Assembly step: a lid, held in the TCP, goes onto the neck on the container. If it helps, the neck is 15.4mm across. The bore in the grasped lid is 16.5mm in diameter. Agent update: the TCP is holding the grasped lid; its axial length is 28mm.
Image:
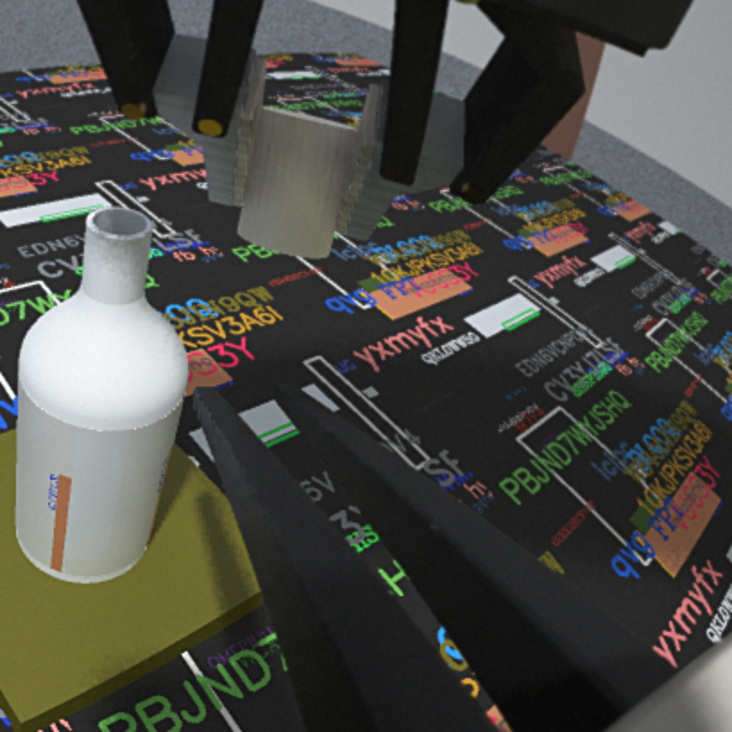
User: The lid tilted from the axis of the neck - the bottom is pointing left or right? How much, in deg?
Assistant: 1° left

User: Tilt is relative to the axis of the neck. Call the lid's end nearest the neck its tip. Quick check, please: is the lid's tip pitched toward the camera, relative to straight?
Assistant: Yes

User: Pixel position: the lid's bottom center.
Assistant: [283, 242]

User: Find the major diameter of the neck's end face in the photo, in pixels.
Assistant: 67

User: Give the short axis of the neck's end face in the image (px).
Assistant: 31

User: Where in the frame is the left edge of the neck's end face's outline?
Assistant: [87, 216]

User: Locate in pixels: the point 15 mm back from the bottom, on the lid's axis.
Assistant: [297, 177]

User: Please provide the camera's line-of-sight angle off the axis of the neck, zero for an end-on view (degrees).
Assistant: 62

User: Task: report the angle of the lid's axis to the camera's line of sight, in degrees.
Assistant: 77

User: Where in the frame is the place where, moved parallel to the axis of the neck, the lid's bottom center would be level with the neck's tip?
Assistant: [280, 253]

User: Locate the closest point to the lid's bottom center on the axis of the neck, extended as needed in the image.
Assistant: [120, 210]

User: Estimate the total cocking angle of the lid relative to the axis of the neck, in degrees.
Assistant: 14
